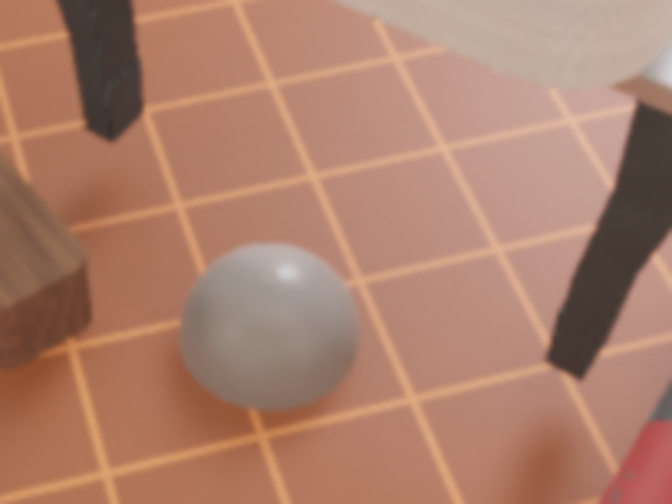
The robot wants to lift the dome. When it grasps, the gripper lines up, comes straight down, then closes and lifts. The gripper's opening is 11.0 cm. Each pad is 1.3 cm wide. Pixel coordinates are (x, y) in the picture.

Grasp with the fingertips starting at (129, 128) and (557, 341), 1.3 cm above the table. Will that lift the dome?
No
